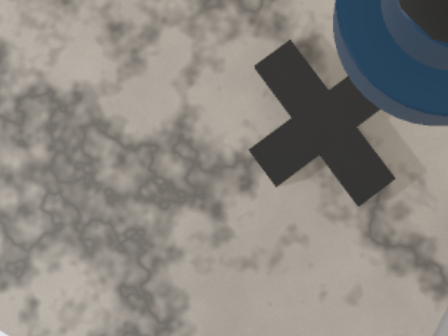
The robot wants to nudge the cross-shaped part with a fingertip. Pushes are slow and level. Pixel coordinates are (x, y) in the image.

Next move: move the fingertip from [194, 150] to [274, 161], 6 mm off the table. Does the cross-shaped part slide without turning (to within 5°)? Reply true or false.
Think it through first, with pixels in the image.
In the image, it goes mostly right.
The center of mass is at [324, 123].
The push's line passes below the center of mass.
Pushing right, below the center of mass, turns it counterclockwise.
Answer: false
